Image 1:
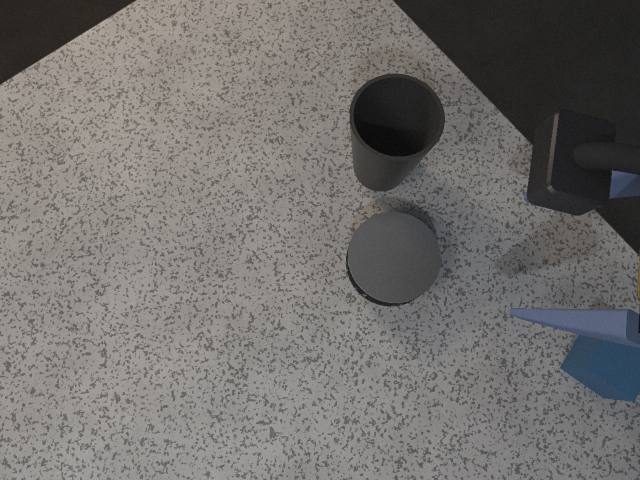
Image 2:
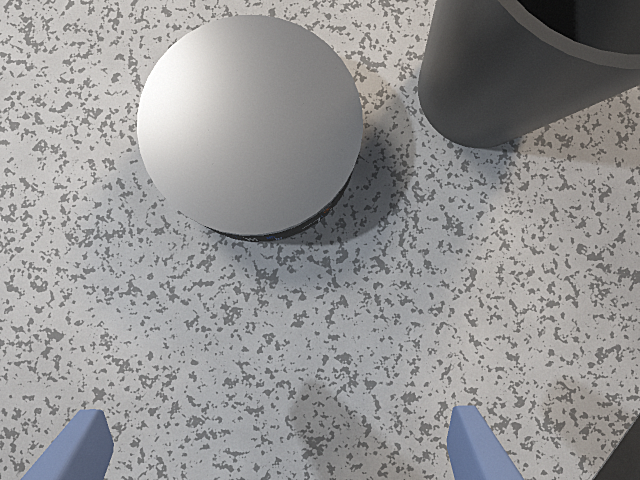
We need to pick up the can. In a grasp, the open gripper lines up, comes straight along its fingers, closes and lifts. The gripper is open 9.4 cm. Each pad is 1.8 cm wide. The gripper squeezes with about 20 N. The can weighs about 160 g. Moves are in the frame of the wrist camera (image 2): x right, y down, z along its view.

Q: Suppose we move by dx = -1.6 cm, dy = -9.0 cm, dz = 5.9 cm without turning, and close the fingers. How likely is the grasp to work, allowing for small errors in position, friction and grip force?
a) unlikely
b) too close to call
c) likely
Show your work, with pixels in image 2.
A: Open fingertips: (133, 143) and (370, 142)
Their height above the table: 2.4 cm
Way in: clear.
The fingers overlap it by 2.0 cm from their tips.
Width at the pads: 8.4 cm
Once gripped, the pads press on it head-on.
Weight: about 160 g
Center of mass: (255, 136)
The pads can hold that.
Answer: c

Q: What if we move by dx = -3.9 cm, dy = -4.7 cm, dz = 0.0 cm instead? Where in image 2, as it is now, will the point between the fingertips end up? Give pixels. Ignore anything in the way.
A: (138, 254)

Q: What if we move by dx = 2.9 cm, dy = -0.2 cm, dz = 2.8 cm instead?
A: (373, 386)
